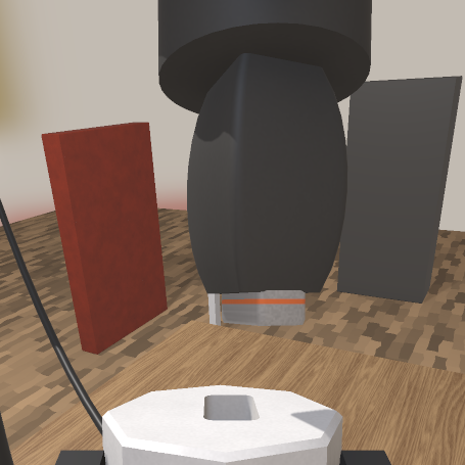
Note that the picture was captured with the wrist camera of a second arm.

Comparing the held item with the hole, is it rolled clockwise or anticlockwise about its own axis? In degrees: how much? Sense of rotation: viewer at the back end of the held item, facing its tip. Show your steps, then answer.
Across its tip, its midline runs from (238, 324) to (281, 323)
Matched to the hole, that would run from (236, 323) to (284, 323)
So it's rolled about 21° anticlockwise
=> 21° anticlockwise
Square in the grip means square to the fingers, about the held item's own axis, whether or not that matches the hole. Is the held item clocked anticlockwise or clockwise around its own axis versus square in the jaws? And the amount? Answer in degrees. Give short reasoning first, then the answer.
Across its tip, its midline runs from (238, 324) to (281, 323)
Square in the fingers, that would run from (236, 323) to (284, 323)
So it's rolled about 21° anticlockwise
=> 21° anticlockwise
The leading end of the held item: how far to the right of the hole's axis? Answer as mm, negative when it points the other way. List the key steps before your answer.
Tip at (260, 323), hole at (230, 406)
Gap along the axis ≈ 21.7 mm
Pushed straight in, it lands at (259, 416)
Its miss has a component of 29.4 px to the right
Scale that way ≈ 4.17 px/mm
Offset = 29.4 / 4.17 = 7.1 mm
=> 7.1
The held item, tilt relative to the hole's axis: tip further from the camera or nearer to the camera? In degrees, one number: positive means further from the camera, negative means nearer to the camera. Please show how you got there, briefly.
If it were straight, the held item would be seen about 84° from end-on
It's seen about 88° from end-on
Its back end leans 88 - 84 = 4° further from the camera, so its tip points nearer to the camera
=> -4
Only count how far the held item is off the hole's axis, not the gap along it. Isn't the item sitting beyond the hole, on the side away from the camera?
No
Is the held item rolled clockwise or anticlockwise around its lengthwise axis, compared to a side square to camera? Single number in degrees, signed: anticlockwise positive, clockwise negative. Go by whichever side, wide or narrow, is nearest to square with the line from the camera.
26
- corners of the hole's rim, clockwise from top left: (204, 395), (252, 395), (260, 420), (203, 420)
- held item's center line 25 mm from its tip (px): (261, 211)
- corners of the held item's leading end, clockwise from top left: (221, 322), (261, 321), (305, 325), (259, 325)
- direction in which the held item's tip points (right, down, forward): [0.00, 1.00, 0.07]
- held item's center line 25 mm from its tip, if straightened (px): (262, 210)
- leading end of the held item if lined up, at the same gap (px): (230, 319)
